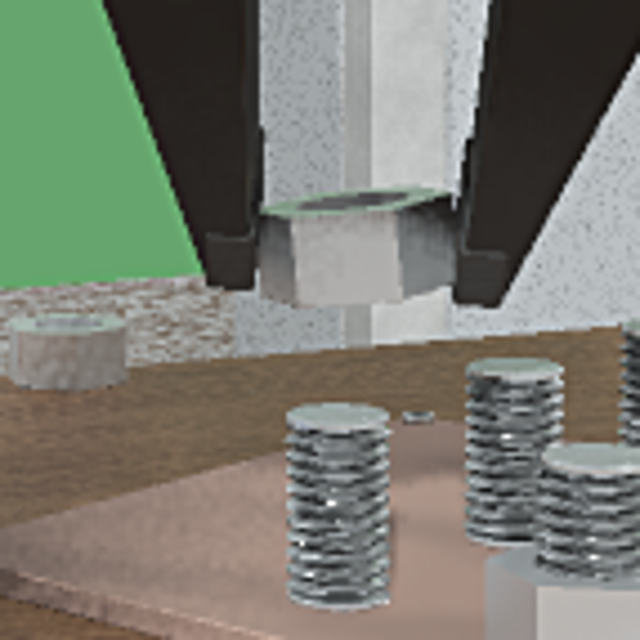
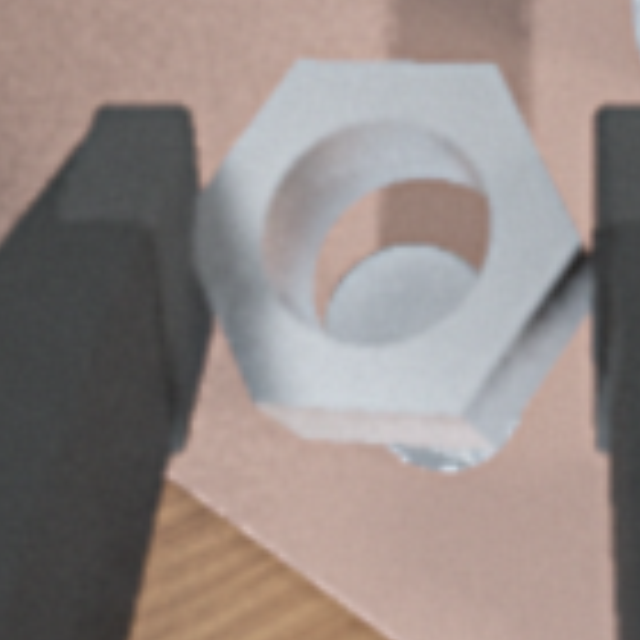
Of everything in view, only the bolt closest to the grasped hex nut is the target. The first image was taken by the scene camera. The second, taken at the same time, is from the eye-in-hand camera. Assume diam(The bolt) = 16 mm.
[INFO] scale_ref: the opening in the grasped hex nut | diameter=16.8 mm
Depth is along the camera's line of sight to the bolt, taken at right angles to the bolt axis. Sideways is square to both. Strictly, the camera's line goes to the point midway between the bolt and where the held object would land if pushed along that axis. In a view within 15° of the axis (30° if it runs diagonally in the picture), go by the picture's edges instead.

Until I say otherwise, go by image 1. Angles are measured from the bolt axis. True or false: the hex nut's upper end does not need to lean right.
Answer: false
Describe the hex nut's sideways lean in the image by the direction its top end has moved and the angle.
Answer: Left, 5°
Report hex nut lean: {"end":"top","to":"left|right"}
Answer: {"end":"top","to":"left"}
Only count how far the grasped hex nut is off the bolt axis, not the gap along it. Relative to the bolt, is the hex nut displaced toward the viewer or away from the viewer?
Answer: Toward the viewer
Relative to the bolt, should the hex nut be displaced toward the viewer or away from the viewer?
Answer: Away from the viewer
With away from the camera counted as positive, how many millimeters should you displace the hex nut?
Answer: 1.3 mm
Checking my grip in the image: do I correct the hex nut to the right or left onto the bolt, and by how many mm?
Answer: Left, 3.3 mm
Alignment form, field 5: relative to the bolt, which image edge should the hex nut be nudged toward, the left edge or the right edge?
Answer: Left edge
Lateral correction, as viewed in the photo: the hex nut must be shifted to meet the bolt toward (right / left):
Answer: Left
